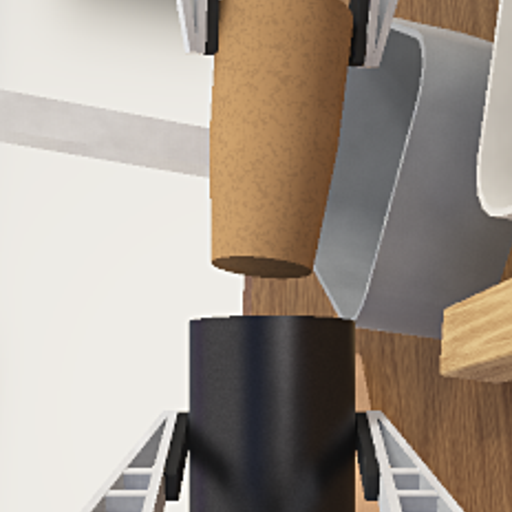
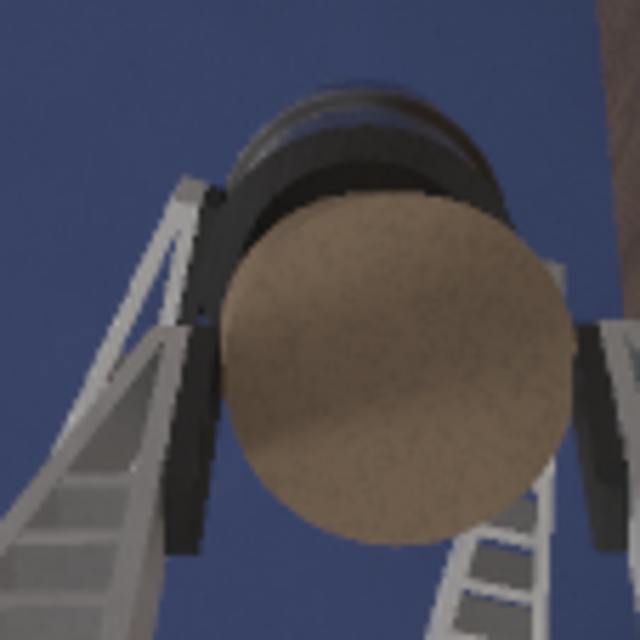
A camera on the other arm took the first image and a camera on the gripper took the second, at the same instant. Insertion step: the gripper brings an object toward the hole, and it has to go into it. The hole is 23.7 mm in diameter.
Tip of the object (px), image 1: [261, 268]
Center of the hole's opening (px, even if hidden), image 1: [272, 322]
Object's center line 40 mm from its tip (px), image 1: [282, 49]
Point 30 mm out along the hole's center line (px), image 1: [272, 155]
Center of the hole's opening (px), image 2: [363, 285]
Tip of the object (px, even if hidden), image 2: [339, 314]
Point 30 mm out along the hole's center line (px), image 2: [364, 327]
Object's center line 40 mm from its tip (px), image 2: [392, 361]
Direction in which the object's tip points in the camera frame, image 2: [-0.12, -0.06, 0.99]
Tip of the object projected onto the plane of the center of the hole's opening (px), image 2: [339, 302]
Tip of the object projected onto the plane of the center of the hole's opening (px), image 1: [261, 321]
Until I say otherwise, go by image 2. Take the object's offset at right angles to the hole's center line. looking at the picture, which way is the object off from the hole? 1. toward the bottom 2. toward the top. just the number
1
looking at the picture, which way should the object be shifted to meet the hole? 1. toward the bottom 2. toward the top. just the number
2
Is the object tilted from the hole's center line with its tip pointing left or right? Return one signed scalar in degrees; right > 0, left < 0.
-6
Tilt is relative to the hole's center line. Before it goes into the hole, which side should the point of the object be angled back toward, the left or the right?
It should be angled back toward the right.
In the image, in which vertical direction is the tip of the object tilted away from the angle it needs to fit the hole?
Down
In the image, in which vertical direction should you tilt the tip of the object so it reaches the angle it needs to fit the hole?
Up
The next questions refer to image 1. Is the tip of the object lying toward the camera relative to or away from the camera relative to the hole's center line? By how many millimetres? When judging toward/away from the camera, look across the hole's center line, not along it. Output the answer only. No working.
Toward, 2.0 mm
